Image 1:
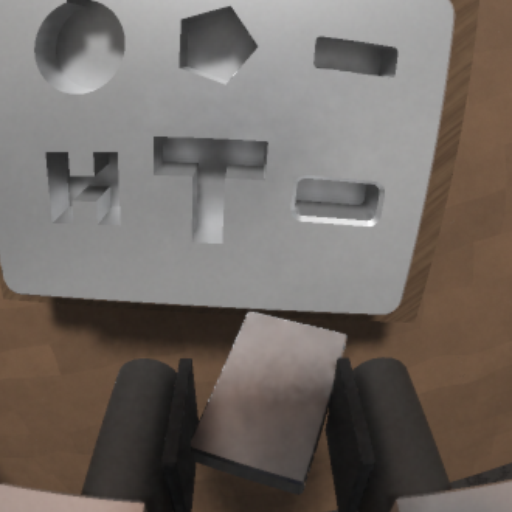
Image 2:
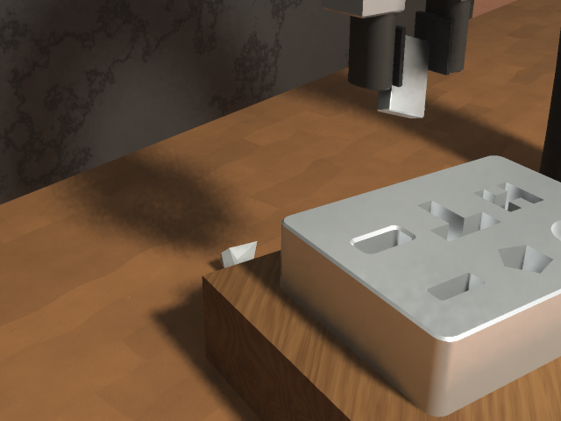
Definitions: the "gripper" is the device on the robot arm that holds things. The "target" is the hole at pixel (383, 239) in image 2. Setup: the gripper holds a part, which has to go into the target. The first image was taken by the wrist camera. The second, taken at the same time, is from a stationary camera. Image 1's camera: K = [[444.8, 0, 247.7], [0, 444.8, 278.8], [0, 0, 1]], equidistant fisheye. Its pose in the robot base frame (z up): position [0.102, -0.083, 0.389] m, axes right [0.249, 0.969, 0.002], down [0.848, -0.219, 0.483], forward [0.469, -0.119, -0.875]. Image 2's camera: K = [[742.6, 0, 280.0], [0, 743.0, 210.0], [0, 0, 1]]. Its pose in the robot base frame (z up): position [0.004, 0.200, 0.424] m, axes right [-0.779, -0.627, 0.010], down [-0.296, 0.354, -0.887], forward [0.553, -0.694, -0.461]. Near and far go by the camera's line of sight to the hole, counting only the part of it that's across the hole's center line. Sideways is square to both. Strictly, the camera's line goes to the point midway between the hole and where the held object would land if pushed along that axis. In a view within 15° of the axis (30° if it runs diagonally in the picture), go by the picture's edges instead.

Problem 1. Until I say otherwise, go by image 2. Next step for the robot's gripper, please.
Tilt the part's tail end 27.7° towards the camera, pivoting on its tip. Turn it 3.6° clockwise, as seen from its tail end. Move the part 3.0 mm left and 22.5 mm towards the camera. Then push it straight in.

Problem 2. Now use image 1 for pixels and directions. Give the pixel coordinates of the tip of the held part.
[297, 331]

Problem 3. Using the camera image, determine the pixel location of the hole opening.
[338, 201]

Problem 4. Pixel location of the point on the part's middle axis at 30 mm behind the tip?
[254, 449]

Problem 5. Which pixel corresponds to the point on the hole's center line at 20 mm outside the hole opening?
[351, 224]

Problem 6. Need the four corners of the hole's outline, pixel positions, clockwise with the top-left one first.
[298, 178], [382, 186], [375, 223], [294, 216]

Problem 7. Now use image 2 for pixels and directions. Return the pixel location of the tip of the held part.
[400, 114]

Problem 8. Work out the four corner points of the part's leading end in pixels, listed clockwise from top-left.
[378, 111], [389, 110], [422, 117], [410, 118]

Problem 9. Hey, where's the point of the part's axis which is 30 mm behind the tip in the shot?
[406, 49]

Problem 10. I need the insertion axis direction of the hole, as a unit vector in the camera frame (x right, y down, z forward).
[-0.01, 0.89, 0.46]

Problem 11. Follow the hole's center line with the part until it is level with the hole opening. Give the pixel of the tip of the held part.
[391, 217]

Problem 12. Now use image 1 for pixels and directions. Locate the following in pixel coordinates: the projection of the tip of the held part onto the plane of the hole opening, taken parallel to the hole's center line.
[281, 238]

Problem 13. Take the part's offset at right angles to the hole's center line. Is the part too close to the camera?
No.
